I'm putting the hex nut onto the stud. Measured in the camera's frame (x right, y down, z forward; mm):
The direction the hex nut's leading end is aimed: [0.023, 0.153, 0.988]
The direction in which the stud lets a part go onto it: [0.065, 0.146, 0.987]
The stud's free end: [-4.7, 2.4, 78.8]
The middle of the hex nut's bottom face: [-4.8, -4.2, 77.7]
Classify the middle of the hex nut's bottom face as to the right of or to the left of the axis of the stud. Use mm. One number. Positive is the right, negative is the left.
0

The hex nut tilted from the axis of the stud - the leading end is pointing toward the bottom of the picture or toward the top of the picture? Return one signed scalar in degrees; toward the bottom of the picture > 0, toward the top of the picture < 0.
0

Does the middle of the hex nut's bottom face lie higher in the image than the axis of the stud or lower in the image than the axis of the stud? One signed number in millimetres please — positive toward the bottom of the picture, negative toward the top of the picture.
-6

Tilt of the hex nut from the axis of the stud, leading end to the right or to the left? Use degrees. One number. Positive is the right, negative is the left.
-2
